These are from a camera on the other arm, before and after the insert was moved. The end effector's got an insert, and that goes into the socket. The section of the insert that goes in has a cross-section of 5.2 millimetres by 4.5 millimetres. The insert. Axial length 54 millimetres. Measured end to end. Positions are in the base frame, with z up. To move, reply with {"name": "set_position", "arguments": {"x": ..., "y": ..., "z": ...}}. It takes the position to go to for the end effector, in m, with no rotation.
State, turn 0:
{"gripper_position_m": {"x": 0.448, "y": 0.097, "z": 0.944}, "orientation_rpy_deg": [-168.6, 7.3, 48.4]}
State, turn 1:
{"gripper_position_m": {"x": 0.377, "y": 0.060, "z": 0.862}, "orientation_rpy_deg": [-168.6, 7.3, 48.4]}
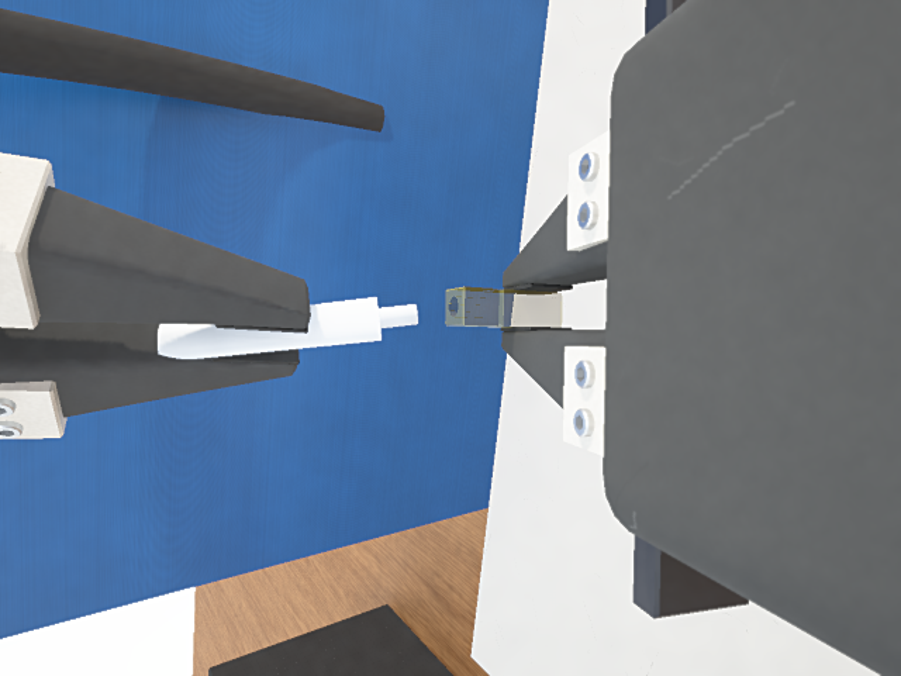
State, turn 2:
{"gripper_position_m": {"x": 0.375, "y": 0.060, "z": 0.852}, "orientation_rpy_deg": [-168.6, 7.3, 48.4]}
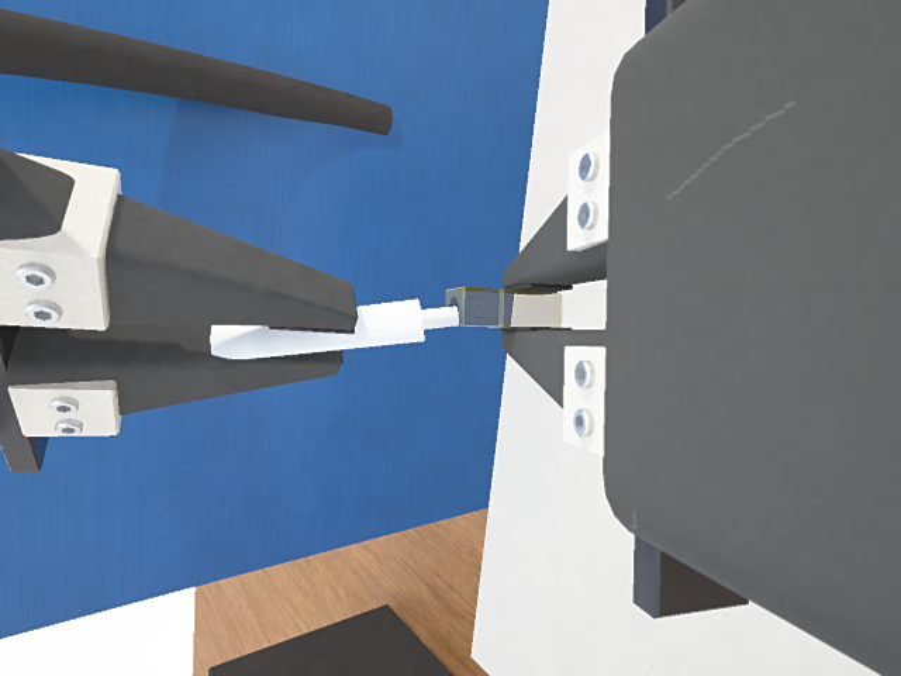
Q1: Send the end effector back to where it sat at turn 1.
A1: {"name": "set_position", "arguments": {"x": 0.377, "y": 0.060, "z": 0.862}}
